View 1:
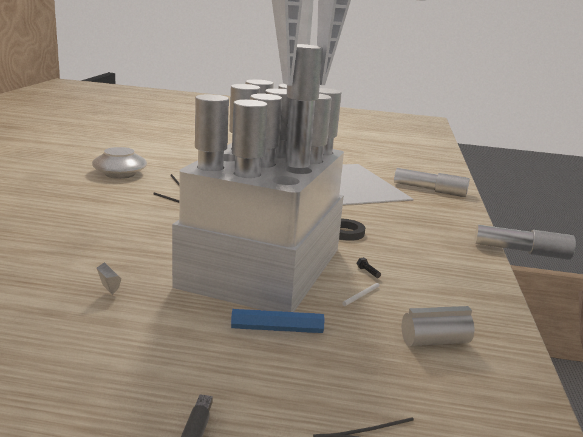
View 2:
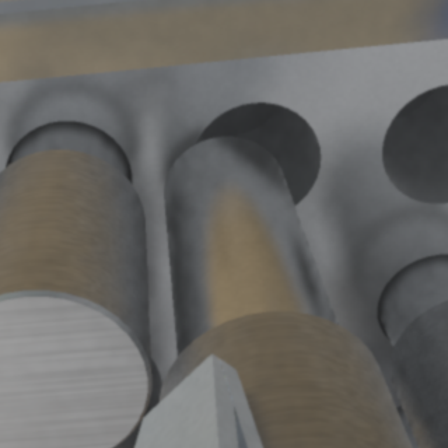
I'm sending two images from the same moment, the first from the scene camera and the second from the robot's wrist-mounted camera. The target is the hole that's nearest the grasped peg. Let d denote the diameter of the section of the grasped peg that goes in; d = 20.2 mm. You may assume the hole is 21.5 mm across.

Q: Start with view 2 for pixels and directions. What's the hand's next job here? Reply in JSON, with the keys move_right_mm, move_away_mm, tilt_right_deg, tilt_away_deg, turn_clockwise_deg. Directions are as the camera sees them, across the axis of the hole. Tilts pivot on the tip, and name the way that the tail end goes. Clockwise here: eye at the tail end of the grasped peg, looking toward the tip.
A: {"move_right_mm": 6.3, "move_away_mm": -2.5, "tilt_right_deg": 0, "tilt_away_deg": 0, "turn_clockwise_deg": 0}
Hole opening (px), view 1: (298, 169)
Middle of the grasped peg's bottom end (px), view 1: (297, 164)
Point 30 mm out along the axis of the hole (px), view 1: (301, 133)
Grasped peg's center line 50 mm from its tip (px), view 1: (302, 103)
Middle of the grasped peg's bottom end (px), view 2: (224, 192)
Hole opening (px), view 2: (256, 163)
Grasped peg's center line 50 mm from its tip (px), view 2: (266, 380)
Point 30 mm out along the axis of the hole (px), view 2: (284, 253)
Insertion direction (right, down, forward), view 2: [0.00, -0.46, 0.89]
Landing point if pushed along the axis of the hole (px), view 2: (223, 185)
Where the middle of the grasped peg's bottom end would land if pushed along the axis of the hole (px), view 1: (297, 167)
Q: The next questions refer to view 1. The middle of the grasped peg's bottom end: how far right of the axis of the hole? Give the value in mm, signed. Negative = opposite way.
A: -1.7
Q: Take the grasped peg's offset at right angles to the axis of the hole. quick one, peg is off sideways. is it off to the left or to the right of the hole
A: to the left
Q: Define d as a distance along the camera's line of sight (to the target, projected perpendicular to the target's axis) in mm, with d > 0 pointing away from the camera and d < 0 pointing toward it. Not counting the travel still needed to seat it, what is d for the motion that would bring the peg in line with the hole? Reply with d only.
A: -6.6
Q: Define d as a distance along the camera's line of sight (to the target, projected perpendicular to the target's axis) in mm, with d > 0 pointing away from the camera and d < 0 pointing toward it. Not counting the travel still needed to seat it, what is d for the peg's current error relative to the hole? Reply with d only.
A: 6.6
